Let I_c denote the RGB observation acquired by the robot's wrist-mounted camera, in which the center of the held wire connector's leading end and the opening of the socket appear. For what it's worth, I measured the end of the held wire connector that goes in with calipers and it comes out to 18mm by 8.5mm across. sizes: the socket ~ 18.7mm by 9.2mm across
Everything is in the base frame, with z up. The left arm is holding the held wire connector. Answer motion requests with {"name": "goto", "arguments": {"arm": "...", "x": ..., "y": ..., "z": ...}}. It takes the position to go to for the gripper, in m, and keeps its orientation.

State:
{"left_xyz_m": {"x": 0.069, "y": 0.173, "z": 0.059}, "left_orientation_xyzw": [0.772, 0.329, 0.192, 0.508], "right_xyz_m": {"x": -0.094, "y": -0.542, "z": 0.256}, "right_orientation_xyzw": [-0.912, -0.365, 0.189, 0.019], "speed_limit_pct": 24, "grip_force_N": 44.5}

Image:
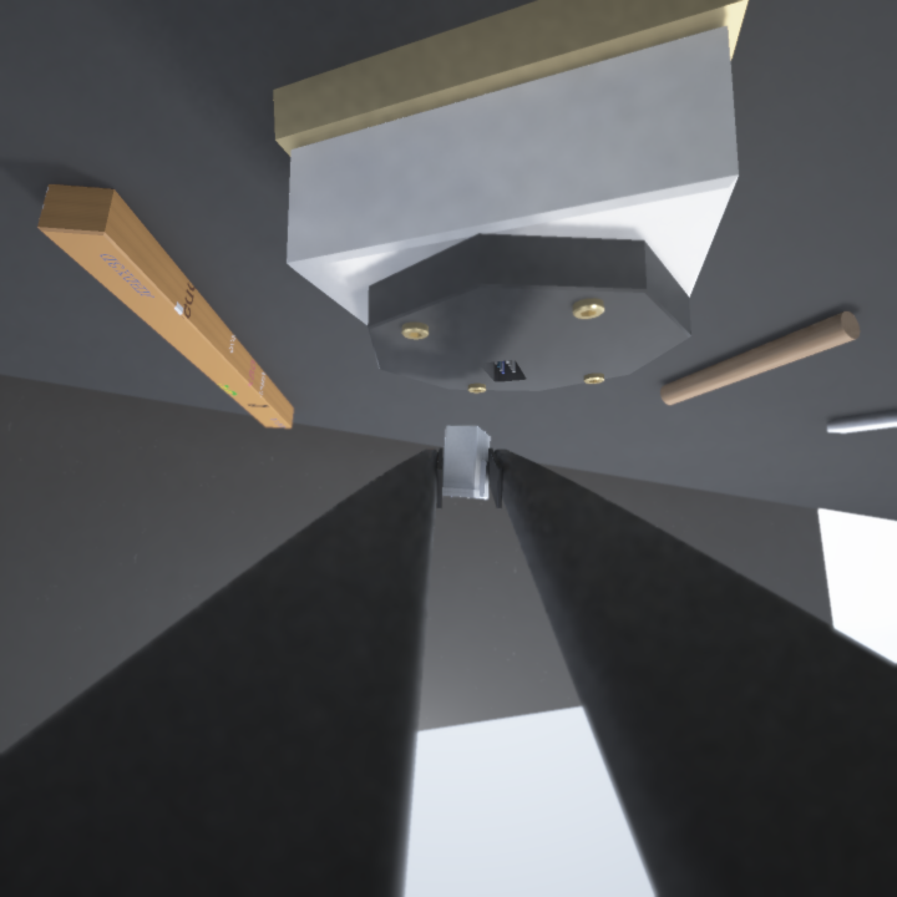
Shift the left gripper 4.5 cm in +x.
{"name": "goto", "arguments": {"arm": "left", "x": 0.114, "y": 0.173, "z": 0.059}}
